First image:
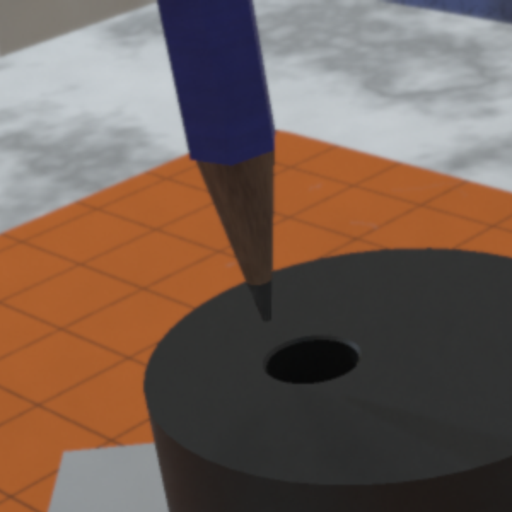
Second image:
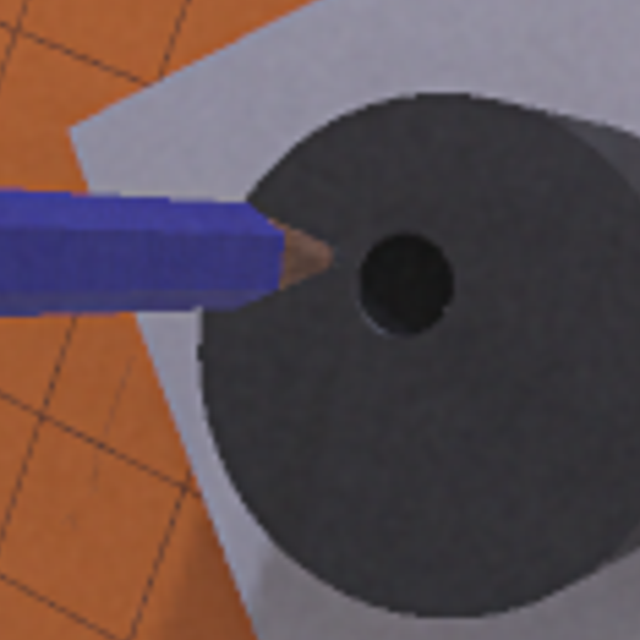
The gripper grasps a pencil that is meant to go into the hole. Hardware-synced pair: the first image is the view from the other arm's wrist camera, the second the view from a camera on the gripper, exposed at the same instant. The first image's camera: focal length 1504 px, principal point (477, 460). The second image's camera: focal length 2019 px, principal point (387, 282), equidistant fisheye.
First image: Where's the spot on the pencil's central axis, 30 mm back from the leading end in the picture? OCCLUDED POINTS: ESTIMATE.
(211, 33)
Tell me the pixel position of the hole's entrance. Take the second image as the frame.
(402, 285)
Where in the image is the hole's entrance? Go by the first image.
(312, 359)
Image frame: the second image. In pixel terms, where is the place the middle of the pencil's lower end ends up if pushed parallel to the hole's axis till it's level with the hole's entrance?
(367, 257)
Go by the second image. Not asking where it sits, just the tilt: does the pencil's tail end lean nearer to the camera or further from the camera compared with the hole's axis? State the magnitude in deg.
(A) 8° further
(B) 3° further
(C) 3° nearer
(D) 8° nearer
B
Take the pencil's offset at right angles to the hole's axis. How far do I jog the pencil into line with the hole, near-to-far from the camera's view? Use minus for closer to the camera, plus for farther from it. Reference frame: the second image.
-3.6 mm
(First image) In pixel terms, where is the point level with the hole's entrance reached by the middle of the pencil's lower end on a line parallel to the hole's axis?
(274, 373)
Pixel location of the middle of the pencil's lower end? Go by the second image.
(342, 257)
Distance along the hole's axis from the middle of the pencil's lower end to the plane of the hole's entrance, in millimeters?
6.3 mm
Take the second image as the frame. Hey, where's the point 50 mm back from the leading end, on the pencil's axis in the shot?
(31, 253)
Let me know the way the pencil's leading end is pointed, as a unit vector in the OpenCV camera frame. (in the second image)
[0.43, -0.01, 0.90]
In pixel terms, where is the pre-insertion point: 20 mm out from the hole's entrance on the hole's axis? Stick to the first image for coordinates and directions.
(288, 181)
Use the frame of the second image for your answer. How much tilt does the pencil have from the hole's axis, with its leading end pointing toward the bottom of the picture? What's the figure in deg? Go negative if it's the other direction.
0
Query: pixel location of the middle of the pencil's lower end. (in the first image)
(266, 319)
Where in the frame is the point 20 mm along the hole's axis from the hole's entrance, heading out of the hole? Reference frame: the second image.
(318, 288)
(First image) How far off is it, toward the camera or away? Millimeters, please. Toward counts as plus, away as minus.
+2.0 mm
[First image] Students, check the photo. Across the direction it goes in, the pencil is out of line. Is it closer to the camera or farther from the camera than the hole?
Closer
